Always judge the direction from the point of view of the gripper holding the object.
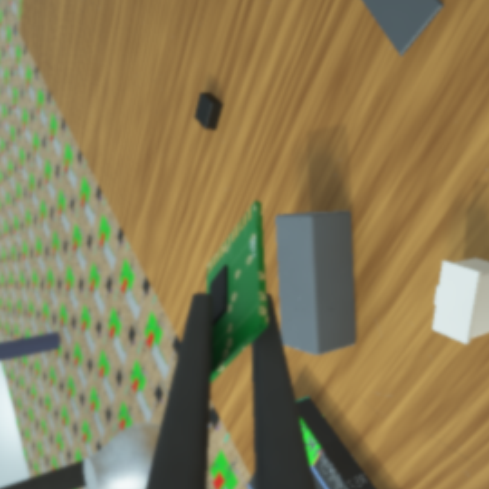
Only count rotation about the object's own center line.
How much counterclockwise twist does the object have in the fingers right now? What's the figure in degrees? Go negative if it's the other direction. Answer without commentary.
-28
